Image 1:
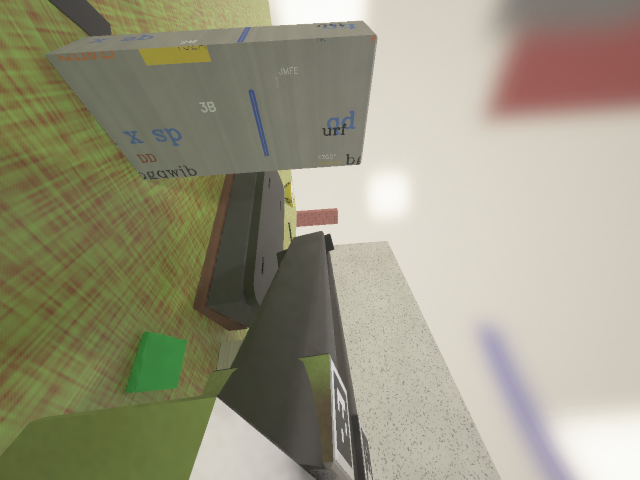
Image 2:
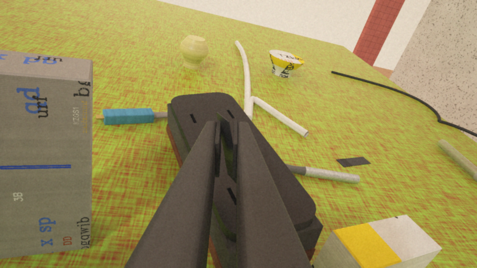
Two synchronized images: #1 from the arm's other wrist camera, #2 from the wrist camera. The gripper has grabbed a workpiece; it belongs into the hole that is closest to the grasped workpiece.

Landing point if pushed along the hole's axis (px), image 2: (231, 193)
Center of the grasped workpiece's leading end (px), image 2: (233, 179)
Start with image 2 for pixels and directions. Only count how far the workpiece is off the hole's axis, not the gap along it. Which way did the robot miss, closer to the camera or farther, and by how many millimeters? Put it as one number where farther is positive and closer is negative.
+1 mm
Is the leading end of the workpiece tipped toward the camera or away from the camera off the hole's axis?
Away
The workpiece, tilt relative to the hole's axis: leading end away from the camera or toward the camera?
Away
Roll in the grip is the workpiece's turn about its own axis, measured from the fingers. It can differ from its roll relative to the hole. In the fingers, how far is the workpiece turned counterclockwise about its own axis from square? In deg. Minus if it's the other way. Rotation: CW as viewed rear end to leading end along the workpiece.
+32
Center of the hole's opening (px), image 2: (232, 195)
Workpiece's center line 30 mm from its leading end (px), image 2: (224, 124)
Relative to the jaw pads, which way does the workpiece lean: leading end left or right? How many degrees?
Right, 9°
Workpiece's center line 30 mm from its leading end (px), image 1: (326, 243)
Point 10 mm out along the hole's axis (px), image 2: (235, 179)
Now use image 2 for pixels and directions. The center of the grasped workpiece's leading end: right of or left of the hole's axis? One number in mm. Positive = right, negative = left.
-1
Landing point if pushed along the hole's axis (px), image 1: (263, 263)
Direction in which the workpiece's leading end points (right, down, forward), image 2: [0.12, 0.82, 0.56]
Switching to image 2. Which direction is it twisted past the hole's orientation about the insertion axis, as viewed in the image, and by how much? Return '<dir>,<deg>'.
counterclockwise,9
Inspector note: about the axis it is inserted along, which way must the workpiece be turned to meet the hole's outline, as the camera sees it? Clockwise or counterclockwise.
clockwise
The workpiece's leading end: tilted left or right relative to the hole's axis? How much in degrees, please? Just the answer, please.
Right, 13°
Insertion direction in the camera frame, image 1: [-0.98, 0.16, 0.11]
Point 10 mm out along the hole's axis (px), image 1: (279, 262)
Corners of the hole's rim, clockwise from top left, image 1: (263, 256), (264, 257), (262, 274), (261, 273)
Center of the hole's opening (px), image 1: (262, 265)
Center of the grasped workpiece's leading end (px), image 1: (277, 260)
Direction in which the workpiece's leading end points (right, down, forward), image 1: [-0.91, 0.33, 0.24]
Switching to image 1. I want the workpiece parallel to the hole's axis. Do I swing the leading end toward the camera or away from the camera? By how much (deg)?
Toward, 8°
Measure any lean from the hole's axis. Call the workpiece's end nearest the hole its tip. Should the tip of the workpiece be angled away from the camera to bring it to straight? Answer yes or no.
no
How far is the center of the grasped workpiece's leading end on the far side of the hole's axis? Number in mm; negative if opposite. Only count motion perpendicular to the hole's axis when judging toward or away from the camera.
+1
